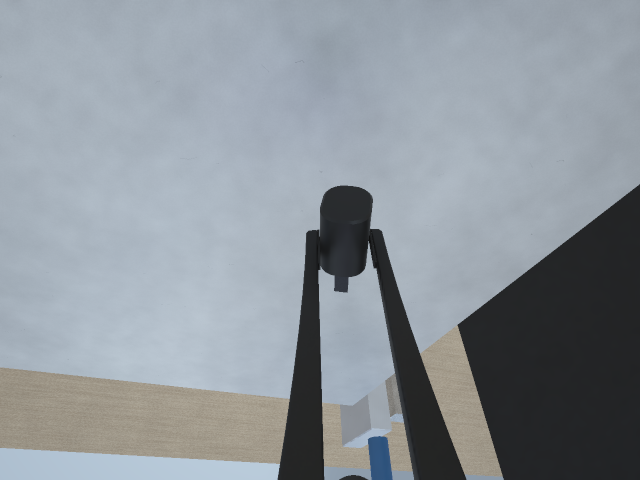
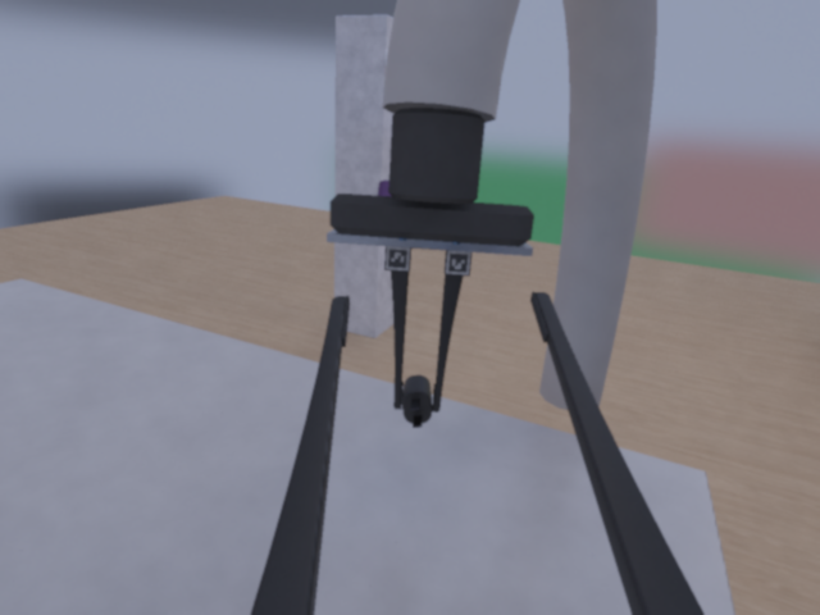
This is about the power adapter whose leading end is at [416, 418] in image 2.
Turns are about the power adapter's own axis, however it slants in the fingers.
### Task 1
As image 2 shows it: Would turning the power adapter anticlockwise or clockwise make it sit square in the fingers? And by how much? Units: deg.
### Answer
Clockwise, 11°
